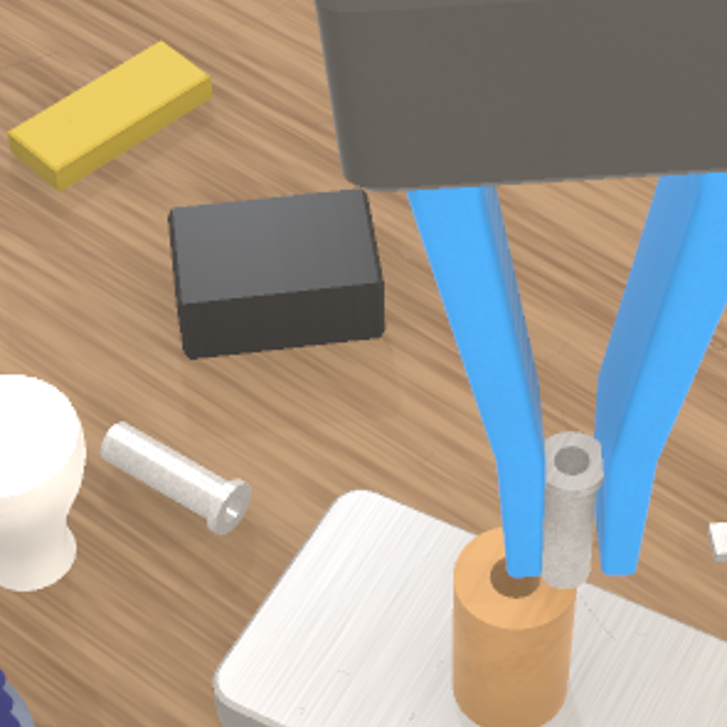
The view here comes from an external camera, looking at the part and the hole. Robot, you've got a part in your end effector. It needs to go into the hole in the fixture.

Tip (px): [564, 568]
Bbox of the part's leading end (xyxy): [539, 547, 589, 589]
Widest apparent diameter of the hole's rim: 51 px
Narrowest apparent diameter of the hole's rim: 42 px
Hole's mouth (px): [515, 576]
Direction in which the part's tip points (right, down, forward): [-0.02, 0.62, 0.78]
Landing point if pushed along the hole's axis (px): [563, 577]
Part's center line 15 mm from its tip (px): [568, 516]
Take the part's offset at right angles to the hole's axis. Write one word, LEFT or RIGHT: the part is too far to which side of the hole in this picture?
RIGHT
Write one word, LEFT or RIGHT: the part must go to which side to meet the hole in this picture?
LEFT
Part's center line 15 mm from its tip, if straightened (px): [568, 515]
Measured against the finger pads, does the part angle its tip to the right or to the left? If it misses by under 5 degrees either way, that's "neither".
neither
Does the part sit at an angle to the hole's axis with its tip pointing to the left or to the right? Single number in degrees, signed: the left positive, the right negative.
-0.5
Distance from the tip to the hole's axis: 8.0 mm
